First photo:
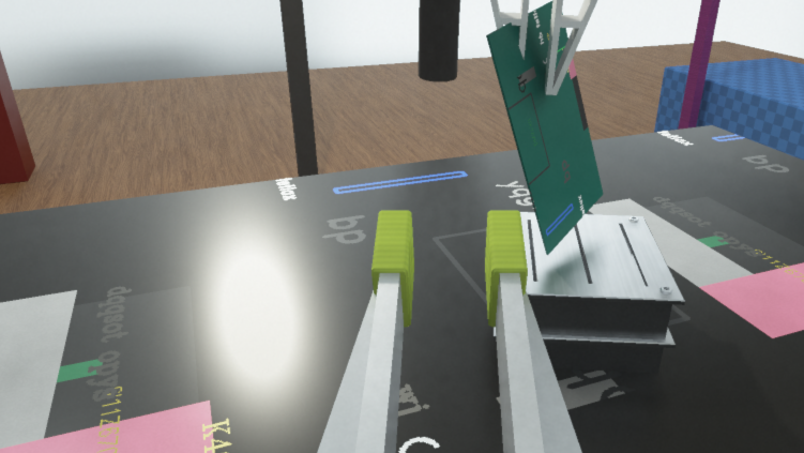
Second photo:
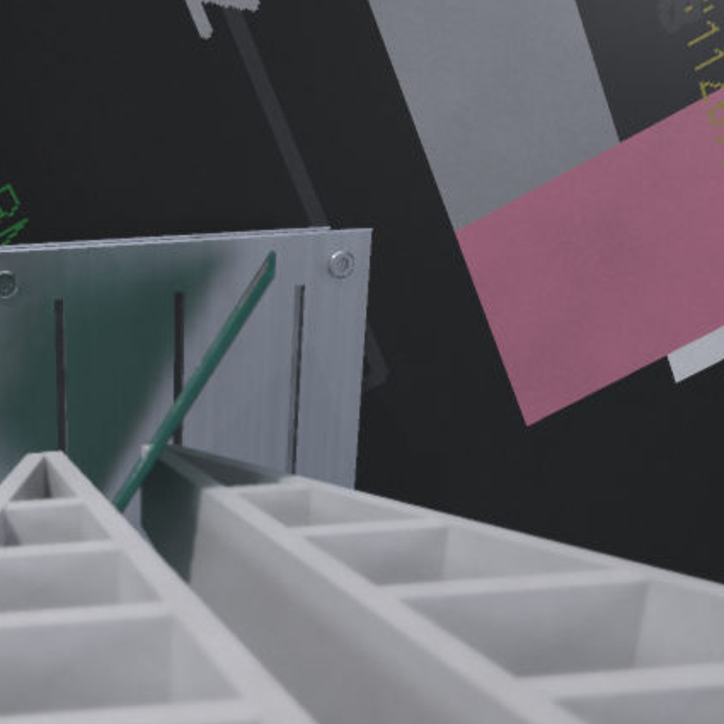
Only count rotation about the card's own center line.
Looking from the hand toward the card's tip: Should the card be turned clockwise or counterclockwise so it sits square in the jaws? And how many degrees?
32° counterclockwise
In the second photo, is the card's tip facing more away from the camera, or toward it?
Away
